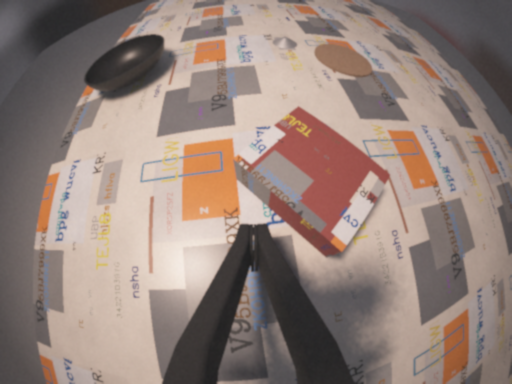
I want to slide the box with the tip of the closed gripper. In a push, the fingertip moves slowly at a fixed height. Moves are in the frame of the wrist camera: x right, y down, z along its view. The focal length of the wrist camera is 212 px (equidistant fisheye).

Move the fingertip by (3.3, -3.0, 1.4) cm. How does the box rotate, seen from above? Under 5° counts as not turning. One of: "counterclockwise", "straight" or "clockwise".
straight

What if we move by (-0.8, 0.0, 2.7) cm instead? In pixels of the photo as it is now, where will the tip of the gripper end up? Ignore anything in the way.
(243, 230)

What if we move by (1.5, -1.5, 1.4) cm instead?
(275, 212)
